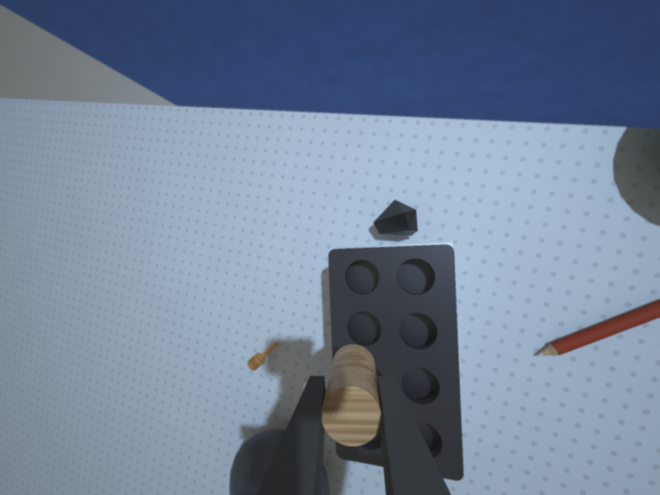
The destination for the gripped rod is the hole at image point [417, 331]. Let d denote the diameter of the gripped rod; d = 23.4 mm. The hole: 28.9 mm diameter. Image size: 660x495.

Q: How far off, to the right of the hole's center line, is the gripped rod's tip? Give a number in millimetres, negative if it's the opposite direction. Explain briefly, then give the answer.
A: Tip at (353, 365), hole at (417, 331)
Gap along the axis ≈ 79.4 mm
Pushed straight in, it lands at (375, 326)
Its miss has a component of 42.4 px to the left
Scale that way ≈ 1.3 px/mm
Offset = 42.4 / 1.3 = 32.6 mm
So: -32.6
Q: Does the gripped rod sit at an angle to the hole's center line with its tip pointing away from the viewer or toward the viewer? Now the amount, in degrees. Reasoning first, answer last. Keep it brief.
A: If it were straight, the gripped rod would be seen about 26° from end-on
It's seen about 23° from end-on
Its tail end leans 26 - 23 = 3° toward the viewer, so its tip points away from the viewer
So: Away, 3°
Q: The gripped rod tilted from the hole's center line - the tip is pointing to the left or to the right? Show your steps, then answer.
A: Tip at (353, 365)
30 mm back along its center line: (352, 392)
If it were straight, that would be at (338, 391)
The difference has a component of 13.0 px to the right
At about 2.25 px/mm, that's 13.0 / 2.25 = 5.8 mm
Its tail end leans asin(5.8 / 30) = 11° that way, so its tip points to the left
So: Left
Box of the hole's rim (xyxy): [399, 312, 437, 349]
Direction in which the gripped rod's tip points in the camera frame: [0.10, -0.01, 0.99]
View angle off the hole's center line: 16°
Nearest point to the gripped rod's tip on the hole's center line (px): (416, 374)
